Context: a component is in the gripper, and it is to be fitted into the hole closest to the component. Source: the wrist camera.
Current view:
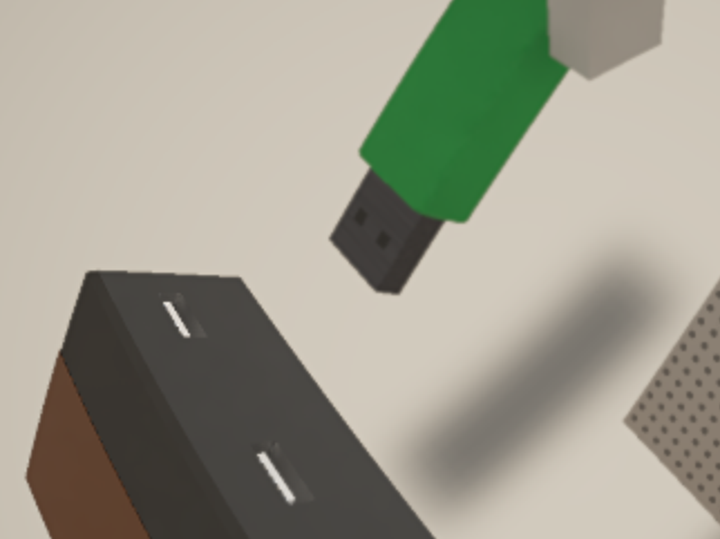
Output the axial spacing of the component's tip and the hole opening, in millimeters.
36.2 mm
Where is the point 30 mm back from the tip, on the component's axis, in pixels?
(488, 65)
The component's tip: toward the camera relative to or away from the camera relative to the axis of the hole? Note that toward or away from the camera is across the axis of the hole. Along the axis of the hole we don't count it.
toward
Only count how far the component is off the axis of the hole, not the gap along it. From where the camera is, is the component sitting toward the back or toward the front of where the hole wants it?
front
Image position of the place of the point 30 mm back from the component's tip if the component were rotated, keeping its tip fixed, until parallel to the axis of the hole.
(488, 66)
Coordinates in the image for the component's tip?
(362, 267)
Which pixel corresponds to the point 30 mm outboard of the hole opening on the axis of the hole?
(371, 318)
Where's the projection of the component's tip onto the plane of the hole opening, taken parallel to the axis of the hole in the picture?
(254, 461)
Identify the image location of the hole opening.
(282, 471)
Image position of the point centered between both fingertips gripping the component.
(545, 18)
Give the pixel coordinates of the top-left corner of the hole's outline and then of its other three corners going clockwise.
(249, 443), (275, 440), (316, 500), (290, 505)
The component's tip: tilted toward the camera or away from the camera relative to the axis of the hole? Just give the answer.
toward
